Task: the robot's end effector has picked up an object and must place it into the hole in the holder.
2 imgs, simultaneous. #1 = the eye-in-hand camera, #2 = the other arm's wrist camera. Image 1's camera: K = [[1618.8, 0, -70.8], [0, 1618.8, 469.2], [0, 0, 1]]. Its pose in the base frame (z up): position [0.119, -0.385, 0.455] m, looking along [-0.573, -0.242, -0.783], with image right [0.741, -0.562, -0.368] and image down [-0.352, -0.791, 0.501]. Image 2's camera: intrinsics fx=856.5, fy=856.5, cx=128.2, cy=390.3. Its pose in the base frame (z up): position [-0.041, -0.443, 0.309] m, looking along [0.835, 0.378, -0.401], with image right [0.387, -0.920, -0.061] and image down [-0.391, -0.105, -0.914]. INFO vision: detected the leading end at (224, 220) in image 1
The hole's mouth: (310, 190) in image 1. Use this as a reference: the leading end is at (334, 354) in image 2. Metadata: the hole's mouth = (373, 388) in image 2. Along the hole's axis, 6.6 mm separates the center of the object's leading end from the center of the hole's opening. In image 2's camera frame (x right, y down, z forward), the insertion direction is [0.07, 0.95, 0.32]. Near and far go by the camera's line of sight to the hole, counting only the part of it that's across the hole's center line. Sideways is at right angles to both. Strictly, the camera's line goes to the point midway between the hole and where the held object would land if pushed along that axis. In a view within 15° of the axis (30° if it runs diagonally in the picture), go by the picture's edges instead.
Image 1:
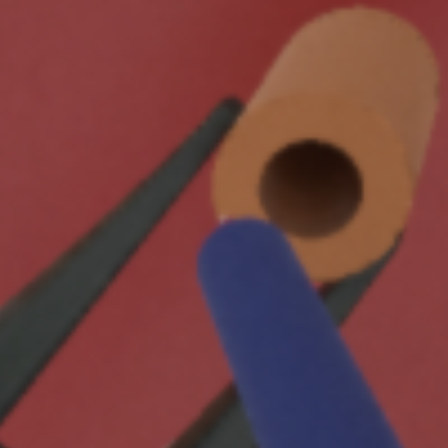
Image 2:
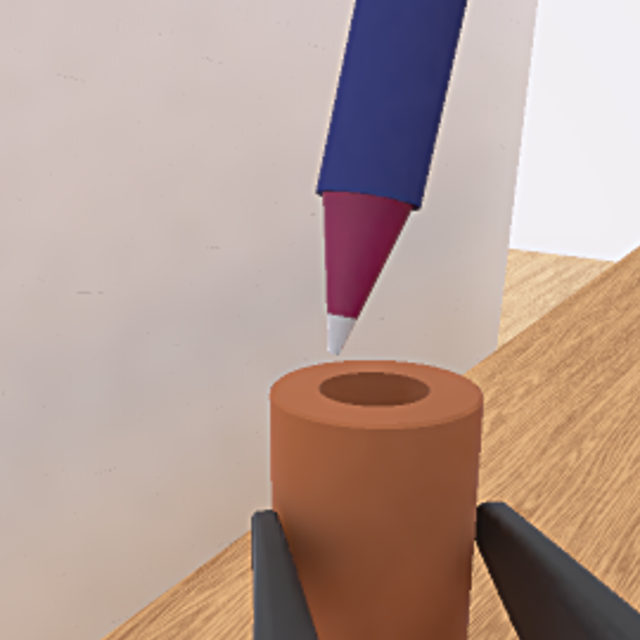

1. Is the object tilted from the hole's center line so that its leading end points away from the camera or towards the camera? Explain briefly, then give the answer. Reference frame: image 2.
If it were straight, the object would be seen about 74° from end-on
It's seen about 87° from end-on
Its back end leans 87 - 74 = 13° away from the camera, so its leading end points towards the camera
Final answer: Towards
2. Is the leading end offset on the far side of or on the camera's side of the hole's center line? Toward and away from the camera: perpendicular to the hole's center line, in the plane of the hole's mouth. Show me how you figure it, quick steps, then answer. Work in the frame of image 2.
Image 2: leading end at (334, 354), hole at (373, 388)
Image 1: leading end at (224, 220), hole at (310, 190)
Let g be the gap along the axis, d the offset away from image 2's camera, and s the offset to the right in image 2
s ≈ -4.3 mm
In image 2 it looks 3.5 mm out along the axis: 0.95 g + 0.32 d + 0.01 s = 3.5
In image 1 it looks 7.1 mm out along the axis: 0.31 g - 0.83 d + 0.45 s = 7.1
Solving: g = 6.6 mm, d = -8.4 mm
Final answer: Camera's side
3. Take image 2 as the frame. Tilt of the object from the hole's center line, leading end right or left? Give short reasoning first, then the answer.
Leading end at (334, 354)
30 mm back along its center line: (397, 63)
If it were straight, that would be at (337, 50)
The difference has a component of 60.9 px right
At about 10.62 px/mm, that's 60.9 / 10.62 = 5.7 mm
Its back end leans asin(5.7 / 30) = 11° that way, so its leading end points left
Final answer: Left
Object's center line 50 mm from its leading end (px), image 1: (298, 383)
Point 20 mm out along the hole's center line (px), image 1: (286, 243)
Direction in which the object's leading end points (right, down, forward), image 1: [0.03, -0.44, 0.90]
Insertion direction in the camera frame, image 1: [0.33, -0.44, 0.84]
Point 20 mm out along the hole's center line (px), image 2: (378, 213)
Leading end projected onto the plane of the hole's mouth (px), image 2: (333, 412)
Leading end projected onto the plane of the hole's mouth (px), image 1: (234, 204)
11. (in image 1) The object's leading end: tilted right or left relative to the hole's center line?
Left
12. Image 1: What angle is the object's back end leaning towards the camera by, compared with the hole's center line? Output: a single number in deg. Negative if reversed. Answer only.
+8
